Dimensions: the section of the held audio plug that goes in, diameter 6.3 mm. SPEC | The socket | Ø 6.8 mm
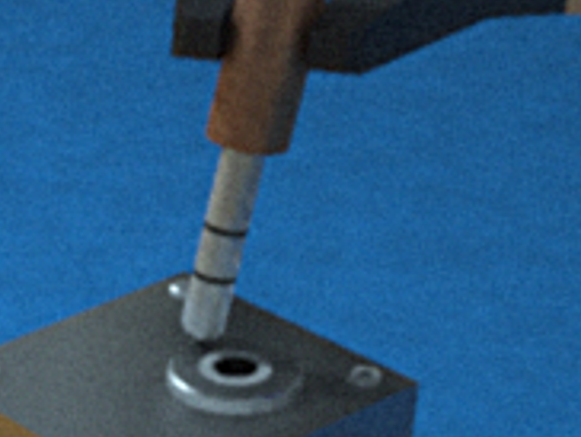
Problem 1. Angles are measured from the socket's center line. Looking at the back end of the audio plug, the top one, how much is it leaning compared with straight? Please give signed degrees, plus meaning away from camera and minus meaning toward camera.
+6°
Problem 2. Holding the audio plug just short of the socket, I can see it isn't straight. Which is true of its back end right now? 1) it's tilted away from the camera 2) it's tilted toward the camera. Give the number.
1
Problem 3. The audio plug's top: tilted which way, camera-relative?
Away from the camera.
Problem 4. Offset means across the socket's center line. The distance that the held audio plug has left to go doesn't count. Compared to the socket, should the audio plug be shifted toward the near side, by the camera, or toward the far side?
Toward the near side, 7.9 mm.
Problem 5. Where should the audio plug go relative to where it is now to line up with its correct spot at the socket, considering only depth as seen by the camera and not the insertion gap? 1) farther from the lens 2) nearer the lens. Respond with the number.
2
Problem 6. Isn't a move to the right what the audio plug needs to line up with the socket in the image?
Yes
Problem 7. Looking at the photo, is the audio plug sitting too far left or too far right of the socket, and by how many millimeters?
Too far left, 5.4 mm
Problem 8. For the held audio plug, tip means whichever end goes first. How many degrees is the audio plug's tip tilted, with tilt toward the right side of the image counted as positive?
-9°
